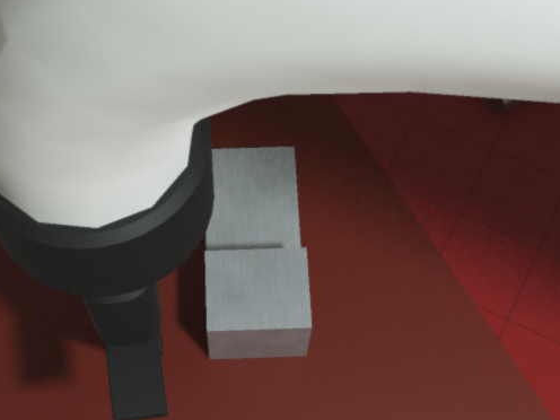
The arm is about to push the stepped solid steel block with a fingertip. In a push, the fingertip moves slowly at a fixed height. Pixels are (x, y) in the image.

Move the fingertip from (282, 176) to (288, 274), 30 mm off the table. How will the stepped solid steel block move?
It slides, and turns clockwise by about 10° (seen from above).
